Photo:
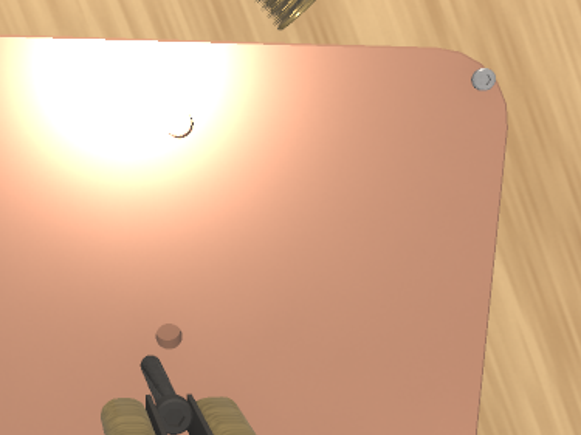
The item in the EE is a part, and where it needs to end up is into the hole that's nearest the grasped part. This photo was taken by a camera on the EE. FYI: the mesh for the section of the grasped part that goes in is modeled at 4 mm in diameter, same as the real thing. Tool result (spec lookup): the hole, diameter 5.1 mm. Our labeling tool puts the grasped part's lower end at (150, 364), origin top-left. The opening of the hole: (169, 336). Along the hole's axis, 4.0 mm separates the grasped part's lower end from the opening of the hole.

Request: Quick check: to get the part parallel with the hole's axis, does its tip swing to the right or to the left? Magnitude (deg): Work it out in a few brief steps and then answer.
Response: Tip at (150, 364)
30 mm back along its center line: (173, 415)
If it were straight, that would be at (154, 413)
The difference has a component of 19.4 px to the right
At about 6.14 px/mm, that's 19.4 / 6.14 = 3.2 mm
Its rear end leans asin(3.2 / 30) = 6° that way, so its tip points to the left
Final answer: 6° right
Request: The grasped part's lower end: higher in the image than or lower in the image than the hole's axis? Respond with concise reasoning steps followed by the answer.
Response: Tip at (150, 364), hole at (169, 336)
Gap along the axis ≈ 4.0 mm
Pushed straight in, it lands at (150, 359)
Its miss has a component of 23.1 px toward the bottom of the picture
Scale that way ≈ 5.01 px/mm
Offset = 23.1 / 5.01 = 4.6 mm
Final answer: lower
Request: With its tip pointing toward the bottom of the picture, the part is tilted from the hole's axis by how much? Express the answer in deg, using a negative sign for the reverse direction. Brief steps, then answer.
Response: Tip at (150, 364)
30 mm back along its center line: (173, 415)
If it were straight, that would be at (154, 413)
The difference has a component of 1.3 px toward the bottom of the picture
At about 5.87 px/mm, that's 1.3 / 5.87 = 0.2 mm
Its rear end leans asin(0.2 / 30) = 0° that way
Final answer: 0
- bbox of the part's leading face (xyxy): [140, 354, 160, 374]
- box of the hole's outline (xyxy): [155, 323, 182, 349]
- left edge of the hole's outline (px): (155, 336)
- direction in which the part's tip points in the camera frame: [-0.04, -0.18, 0.98]
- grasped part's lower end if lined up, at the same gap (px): (169, 341)
